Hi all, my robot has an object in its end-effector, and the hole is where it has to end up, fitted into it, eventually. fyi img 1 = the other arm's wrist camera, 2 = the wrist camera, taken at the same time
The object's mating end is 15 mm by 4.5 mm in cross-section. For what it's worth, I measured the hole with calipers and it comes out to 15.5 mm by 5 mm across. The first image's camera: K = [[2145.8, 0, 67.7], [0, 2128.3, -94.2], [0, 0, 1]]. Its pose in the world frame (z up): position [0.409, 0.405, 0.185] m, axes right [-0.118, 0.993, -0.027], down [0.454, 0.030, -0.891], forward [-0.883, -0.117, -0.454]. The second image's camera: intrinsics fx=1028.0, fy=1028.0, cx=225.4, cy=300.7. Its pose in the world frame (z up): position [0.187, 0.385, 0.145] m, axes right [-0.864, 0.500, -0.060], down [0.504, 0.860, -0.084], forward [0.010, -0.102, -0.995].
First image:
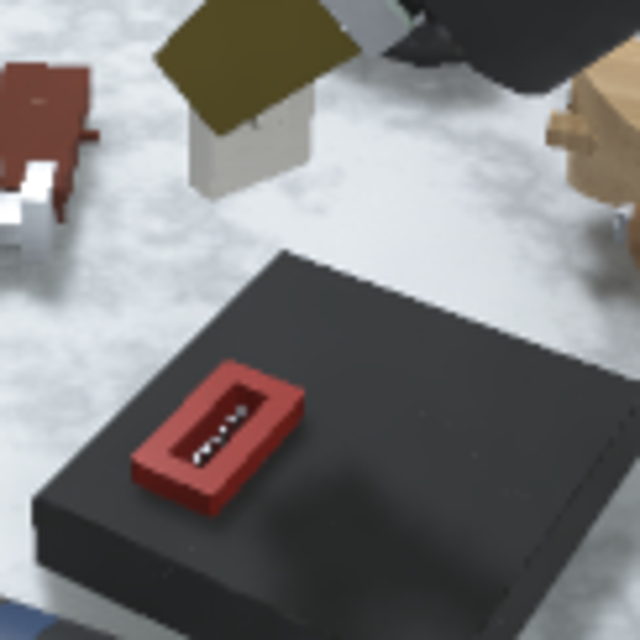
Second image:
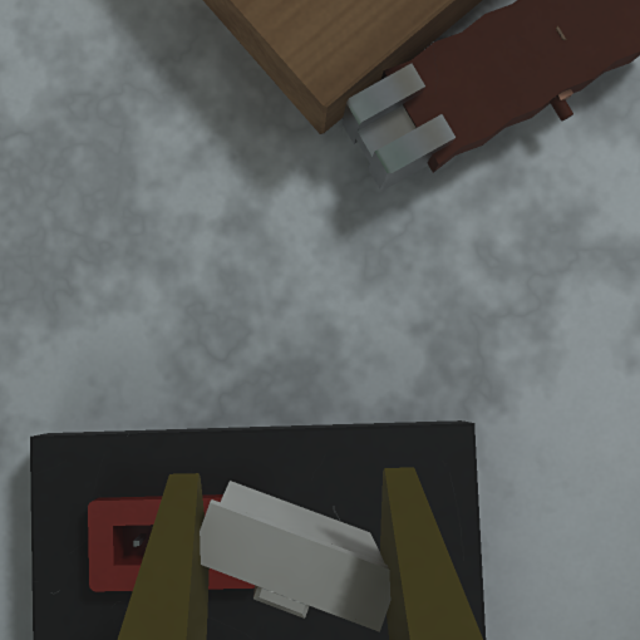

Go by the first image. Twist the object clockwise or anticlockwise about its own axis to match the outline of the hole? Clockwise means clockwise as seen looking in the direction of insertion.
Anticlockwise

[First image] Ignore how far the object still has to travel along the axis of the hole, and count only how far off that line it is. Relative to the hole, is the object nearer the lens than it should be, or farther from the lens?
Farther

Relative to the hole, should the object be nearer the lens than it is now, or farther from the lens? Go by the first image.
Nearer

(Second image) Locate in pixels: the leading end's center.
[292, 527]

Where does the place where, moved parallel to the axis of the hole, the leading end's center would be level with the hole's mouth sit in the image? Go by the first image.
[247, 342]

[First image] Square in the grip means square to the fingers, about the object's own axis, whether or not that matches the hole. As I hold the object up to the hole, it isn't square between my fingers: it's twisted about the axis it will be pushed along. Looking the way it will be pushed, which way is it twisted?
Clockwise

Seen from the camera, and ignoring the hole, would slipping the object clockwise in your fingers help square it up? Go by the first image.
No

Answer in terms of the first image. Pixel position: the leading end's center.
[249, 175]

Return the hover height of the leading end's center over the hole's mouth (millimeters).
25.3 mm

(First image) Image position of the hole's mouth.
[219, 424]

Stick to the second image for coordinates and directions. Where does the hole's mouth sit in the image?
[174, 544]

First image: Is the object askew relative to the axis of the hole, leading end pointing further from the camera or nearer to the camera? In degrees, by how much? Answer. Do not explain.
Further, 1°

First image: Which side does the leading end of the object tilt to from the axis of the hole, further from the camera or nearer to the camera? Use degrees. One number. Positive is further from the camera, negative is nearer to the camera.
1

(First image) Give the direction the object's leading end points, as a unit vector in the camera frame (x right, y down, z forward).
[0.00, 0.88, 0.47]

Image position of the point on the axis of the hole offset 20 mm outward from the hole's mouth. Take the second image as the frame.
[153, 572]

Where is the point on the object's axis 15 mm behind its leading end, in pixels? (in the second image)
[293, 555]

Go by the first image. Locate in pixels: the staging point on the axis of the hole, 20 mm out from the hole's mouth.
[220, 289]

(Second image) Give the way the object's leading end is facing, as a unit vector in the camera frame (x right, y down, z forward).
[0.06, 0.06, 1.00]

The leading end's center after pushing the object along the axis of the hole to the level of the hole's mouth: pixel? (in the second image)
[291, 499]

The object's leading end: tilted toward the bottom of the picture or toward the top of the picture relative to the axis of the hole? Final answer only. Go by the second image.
Up

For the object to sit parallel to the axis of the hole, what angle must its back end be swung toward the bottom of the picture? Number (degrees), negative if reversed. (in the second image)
-2
